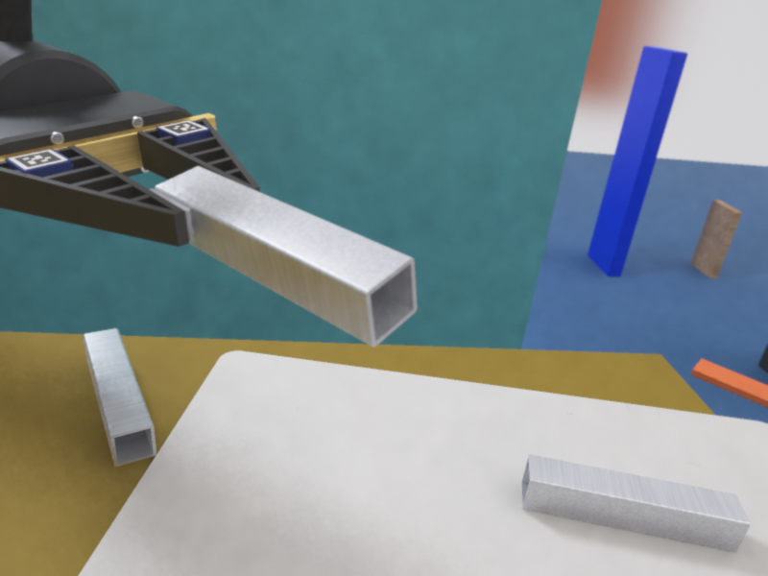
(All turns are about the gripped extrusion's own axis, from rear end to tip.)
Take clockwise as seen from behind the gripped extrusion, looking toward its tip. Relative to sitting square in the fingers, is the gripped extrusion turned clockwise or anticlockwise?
clockwise
